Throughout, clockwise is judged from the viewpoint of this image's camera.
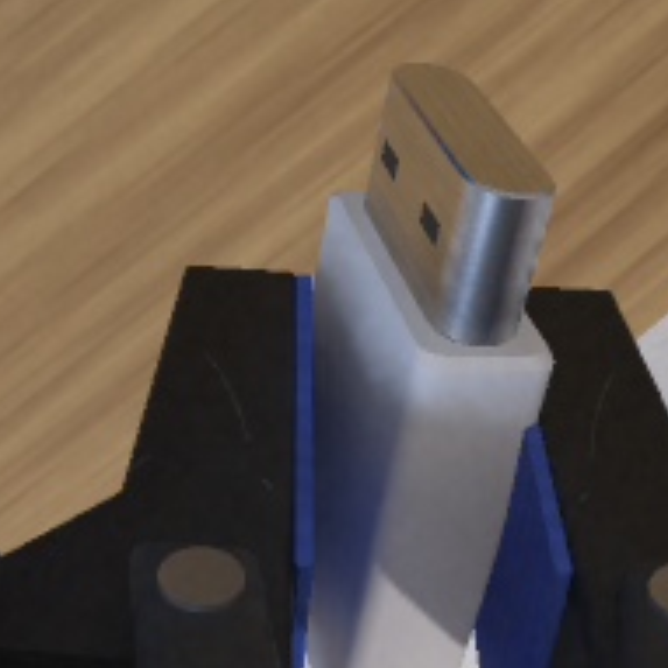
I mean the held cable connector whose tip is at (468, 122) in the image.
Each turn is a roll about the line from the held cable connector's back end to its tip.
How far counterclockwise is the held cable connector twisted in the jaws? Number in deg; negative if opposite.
13
